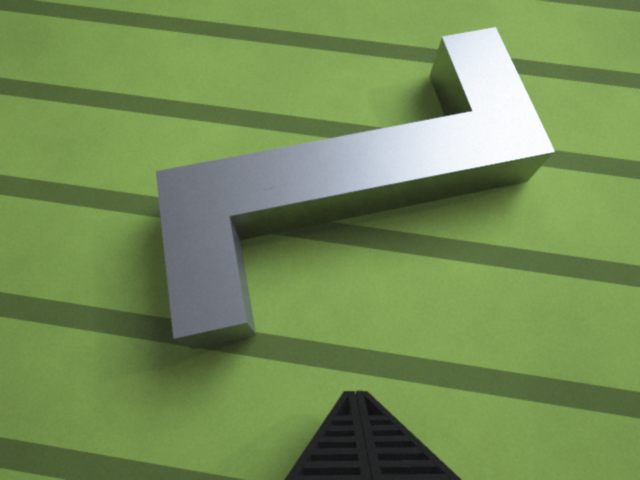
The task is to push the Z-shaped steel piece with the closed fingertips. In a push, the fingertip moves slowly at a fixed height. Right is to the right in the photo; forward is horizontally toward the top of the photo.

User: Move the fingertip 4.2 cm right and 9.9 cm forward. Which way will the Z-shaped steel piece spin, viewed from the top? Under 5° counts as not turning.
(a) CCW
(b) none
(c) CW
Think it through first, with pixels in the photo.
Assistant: The push goes from (355, 401) to (469, 97).
In the photo, it goes mostly up.
The center of mass is at (354, 176).
The push's line passes right of the center of mass.
Pushing up, right of the center of mass, turns it counterclockwise.
Answer: a
